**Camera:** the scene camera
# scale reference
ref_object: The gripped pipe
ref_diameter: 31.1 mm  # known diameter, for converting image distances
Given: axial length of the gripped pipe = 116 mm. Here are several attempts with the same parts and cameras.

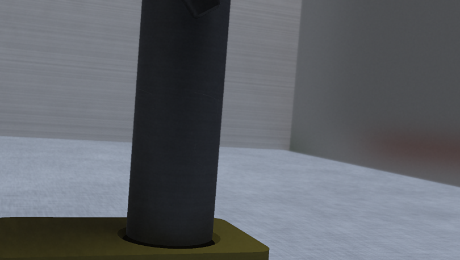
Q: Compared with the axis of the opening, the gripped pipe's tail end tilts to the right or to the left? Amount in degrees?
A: 0°
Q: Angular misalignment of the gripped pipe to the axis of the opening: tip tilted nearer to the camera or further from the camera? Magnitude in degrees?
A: 0°
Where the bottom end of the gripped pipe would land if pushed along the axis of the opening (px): [169, 235]
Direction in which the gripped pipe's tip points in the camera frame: [-0.08, 1.00, 0.05]

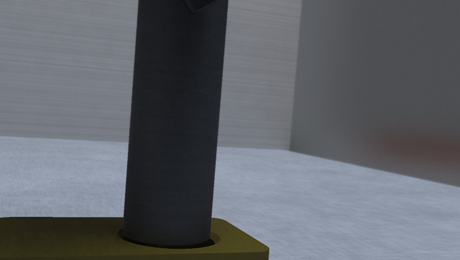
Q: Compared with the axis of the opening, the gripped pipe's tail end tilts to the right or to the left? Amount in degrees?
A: 0°
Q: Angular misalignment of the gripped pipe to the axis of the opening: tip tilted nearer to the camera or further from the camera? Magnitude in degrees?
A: 0°
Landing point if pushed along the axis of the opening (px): [166, 236]
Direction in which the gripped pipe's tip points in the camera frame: [-0.08, 1.00, 0.05]

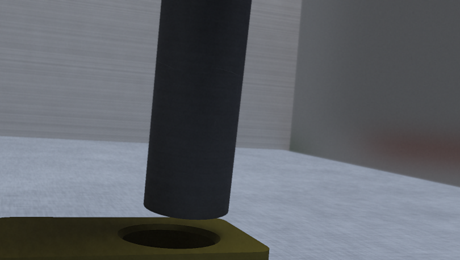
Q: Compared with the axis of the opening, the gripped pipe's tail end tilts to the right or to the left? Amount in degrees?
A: Right, 1°
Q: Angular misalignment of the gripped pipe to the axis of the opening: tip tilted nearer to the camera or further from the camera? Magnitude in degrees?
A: Further, 5°
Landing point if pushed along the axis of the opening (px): [184, 234]
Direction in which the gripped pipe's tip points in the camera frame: [-0.11, 0.98, 0.14]

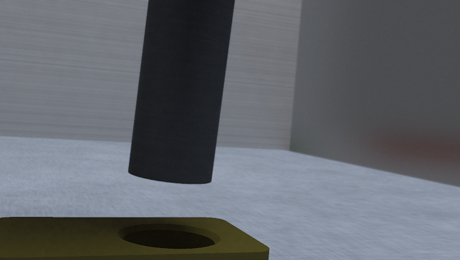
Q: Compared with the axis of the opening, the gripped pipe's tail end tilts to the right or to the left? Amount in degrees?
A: Right, 3°
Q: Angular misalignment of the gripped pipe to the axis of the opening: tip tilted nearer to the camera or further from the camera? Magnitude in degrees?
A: Further, 1°
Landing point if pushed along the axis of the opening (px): [166, 230]
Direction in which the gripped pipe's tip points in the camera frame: [-0.13, 0.99, 0.06]

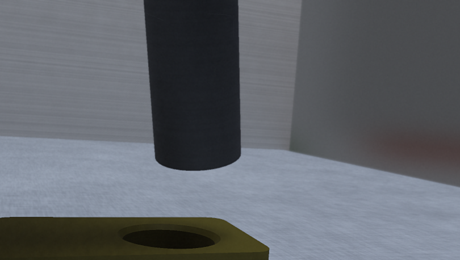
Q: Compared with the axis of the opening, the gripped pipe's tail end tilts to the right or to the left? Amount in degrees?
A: Left, 7°
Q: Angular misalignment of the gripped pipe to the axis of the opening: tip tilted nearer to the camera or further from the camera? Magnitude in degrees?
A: Further, 16°
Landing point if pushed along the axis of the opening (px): [192, 235]
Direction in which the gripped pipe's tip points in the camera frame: [0.03, 0.94, 0.33]

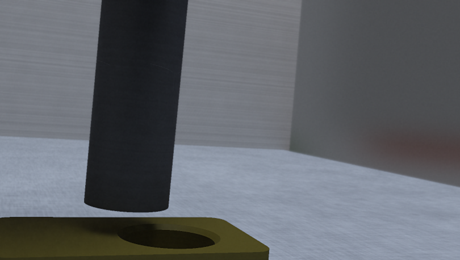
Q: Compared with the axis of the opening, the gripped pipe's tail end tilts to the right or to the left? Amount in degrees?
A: Right, 1°
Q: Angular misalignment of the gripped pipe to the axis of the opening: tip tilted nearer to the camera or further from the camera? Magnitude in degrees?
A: 0°
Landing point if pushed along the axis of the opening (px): [125, 227]
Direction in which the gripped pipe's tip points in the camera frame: [-0.10, 0.99, 0.05]

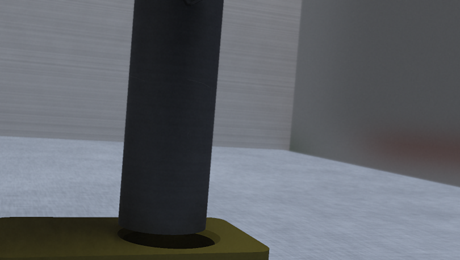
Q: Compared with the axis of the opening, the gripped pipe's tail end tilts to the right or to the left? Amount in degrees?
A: 0°
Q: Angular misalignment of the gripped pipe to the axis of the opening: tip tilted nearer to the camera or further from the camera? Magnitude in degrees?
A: Nearer, 1°
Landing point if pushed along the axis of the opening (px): [161, 236]
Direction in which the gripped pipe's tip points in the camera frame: [-0.08, 1.00, 0.04]
